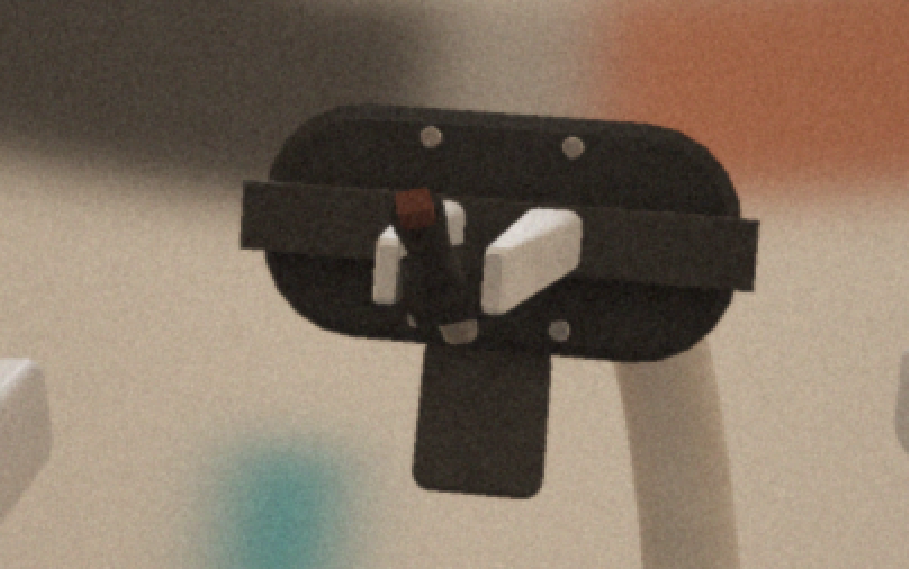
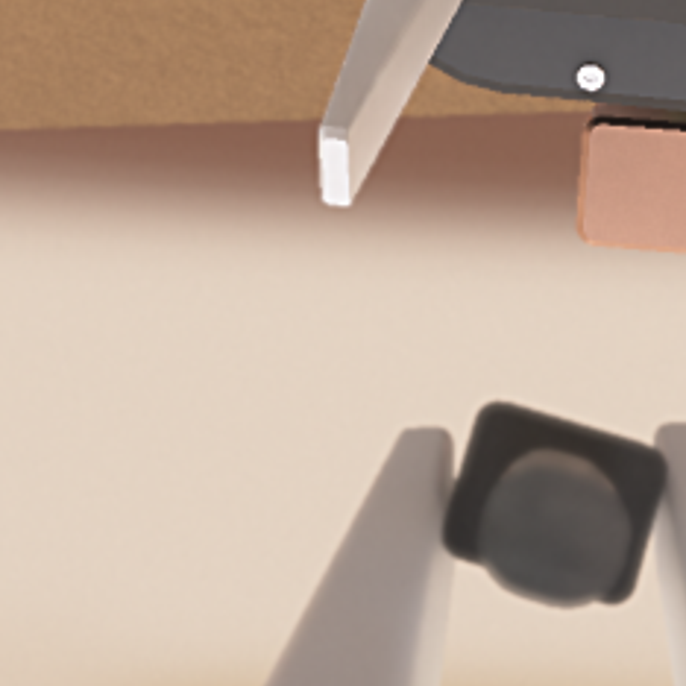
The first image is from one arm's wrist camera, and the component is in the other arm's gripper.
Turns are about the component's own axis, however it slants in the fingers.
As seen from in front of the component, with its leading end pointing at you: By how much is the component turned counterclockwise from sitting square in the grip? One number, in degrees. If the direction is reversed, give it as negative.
18
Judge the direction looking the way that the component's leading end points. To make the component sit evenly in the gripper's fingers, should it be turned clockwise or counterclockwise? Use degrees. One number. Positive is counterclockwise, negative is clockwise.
18
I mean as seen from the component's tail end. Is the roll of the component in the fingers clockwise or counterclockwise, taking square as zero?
clockwise
